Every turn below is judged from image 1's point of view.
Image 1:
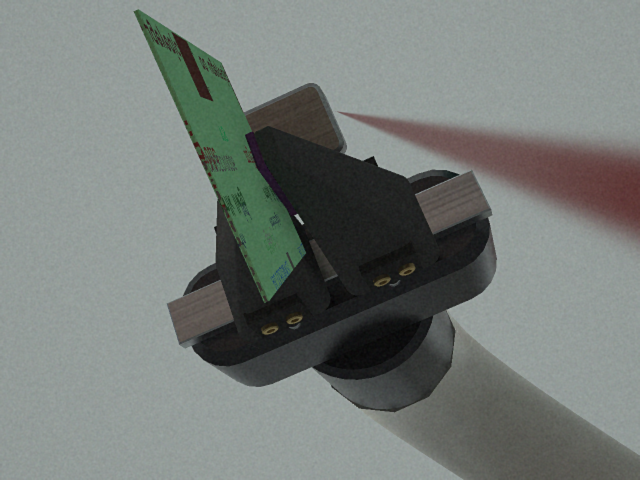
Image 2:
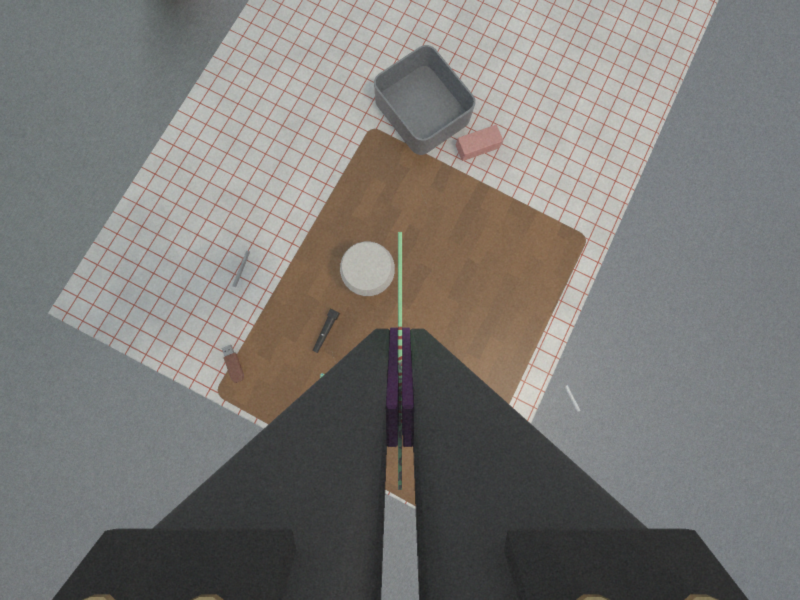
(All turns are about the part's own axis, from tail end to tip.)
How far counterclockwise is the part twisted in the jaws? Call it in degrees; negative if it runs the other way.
0
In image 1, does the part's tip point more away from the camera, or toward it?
Toward
